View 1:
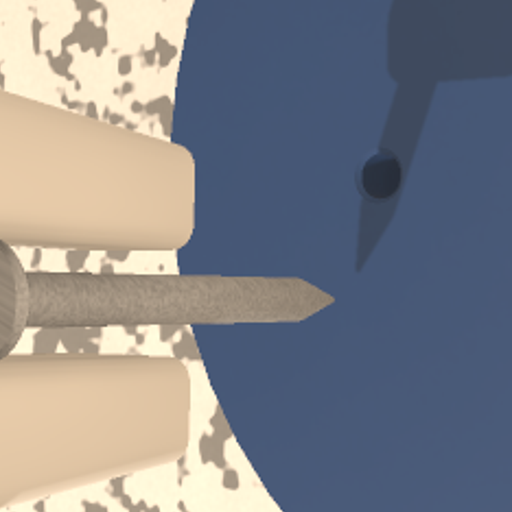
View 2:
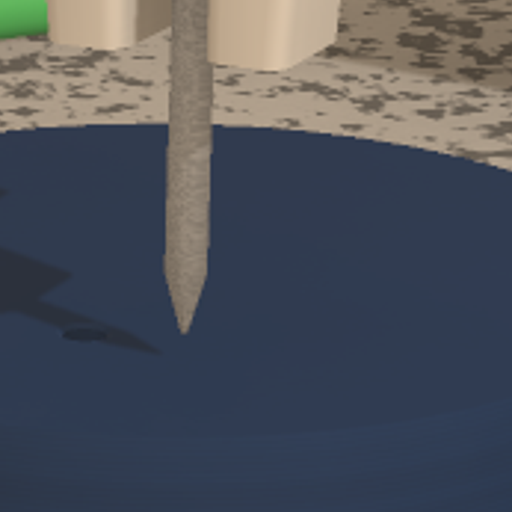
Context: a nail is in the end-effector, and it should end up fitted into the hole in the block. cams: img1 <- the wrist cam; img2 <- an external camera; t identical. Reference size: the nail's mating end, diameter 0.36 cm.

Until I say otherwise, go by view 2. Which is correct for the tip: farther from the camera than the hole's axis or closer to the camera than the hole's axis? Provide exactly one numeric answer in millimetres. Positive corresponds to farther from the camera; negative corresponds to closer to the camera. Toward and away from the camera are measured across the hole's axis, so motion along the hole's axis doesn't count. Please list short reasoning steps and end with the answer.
View 2: tip at (184, 332), hole at (84, 331)
View 1: tip at (331, 299), hole at (378, 175)
Let g be the gap along the axis, d the offset away from view 2's camera, and s the offset to the right in view 2
s ≈ 8.6 mm
In view 2 it looks 0.0 mm out along the axis: 0.94 g + 0.34 d - 0.01 s = 0.0
In view 1 it looks 2.0 mm out along the axis: 0.53 g - 0.68 d - 0.51 s = 2.0
Solving: g = 2.7 mm, d = -7.3 mm
So: -7.3
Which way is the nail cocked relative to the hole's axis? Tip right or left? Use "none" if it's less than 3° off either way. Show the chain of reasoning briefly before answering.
Tip at (184, 332)
20 mm back along its center line: (190, 106)
If it were straight, that would be at (186, 106)
The difference has a component of 3.9 px right
At about 11.97 px/mm, that's 3.9 / 11.97 = 0.3 mm
Its tail end leans asin(0.3 / 20) = 1° that way, so its tip points left
So: none
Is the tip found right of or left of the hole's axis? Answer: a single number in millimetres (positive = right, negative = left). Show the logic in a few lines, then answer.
Tip at (184, 332), hole at (84, 331)
Gap along the axis ≈ 2.7 mm
Pushed straight in, it lands at (183, 361)
Its miss has a component of 99.1 px right
Scale that way ≈ 11.51 px/mm
Offset = 99.1 / 11.51 = 8.6 mm
So: 8.6
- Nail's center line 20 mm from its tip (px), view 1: (181, 299)
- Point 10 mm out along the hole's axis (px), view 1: (313, 163)
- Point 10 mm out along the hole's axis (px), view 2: (85, 223)
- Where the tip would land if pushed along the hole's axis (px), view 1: (348, 300)
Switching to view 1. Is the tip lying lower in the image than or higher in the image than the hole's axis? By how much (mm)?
11.2 mm lower
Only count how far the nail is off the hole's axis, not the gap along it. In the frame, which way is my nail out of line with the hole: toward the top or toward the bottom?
bottom
